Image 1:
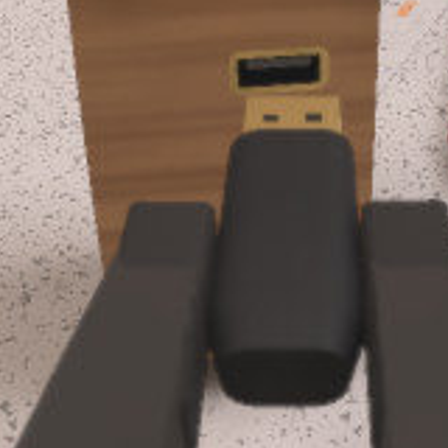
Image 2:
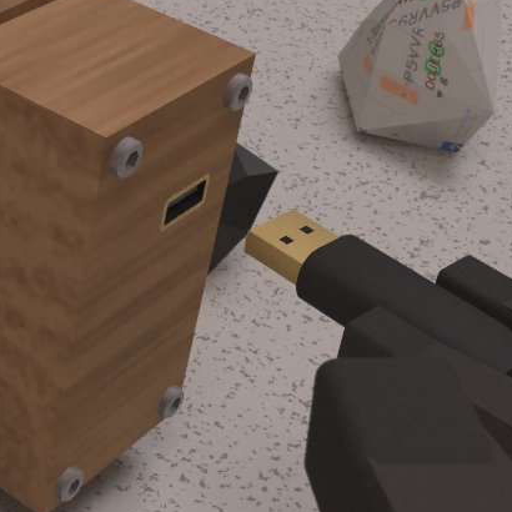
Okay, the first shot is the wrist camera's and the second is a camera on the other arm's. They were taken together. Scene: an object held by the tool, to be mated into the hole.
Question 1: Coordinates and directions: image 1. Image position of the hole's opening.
[279, 70]

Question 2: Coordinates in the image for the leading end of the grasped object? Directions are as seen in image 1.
[293, 110]

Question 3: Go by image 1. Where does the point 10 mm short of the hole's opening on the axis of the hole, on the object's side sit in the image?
[288, 104]

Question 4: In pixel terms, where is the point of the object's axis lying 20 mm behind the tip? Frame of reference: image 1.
[290, 200]

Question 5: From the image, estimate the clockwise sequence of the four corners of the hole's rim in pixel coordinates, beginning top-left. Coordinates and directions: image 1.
[236, 59], [321, 53], [320, 82], [237, 88]

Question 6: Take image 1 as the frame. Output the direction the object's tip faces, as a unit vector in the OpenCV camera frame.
[0.00, -0.45, 0.89]

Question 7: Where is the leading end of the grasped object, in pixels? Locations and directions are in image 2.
[268, 229]

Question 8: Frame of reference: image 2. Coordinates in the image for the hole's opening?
[185, 202]

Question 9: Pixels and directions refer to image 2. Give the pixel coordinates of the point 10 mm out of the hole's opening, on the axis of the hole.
[232, 226]

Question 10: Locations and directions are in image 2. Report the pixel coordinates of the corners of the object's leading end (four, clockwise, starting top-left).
[247, 229], [293, 207], [288, 229], [242, 251]

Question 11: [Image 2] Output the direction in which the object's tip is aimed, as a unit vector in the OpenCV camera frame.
[-0.62, -0.44, 0.65]

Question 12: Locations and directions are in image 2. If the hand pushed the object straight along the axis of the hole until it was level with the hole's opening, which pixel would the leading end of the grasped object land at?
[187, 188]

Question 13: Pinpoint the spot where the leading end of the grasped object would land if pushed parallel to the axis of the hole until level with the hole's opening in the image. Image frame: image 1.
[277, 52]

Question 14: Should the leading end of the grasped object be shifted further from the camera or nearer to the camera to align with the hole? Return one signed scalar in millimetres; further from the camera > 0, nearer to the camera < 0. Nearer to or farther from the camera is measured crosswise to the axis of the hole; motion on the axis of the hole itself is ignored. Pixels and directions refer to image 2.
1.9

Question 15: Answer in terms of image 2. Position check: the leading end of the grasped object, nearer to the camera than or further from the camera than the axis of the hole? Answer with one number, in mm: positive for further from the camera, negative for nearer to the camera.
-1.9

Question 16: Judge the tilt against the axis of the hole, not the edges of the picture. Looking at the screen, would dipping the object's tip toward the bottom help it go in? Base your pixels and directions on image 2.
Yes

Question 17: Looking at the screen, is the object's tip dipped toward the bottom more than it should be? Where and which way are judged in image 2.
No

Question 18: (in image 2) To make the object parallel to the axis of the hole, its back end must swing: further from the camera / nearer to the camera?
Further

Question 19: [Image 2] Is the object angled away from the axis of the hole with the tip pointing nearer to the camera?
No

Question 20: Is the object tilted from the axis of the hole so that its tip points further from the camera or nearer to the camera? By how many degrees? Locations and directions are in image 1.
2° further

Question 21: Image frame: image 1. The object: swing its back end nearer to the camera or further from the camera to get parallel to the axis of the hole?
Further

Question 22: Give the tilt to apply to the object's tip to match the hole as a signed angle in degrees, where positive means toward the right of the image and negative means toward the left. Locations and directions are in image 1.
-9°

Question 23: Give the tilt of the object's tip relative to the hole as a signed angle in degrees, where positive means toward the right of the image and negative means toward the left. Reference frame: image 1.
+9°
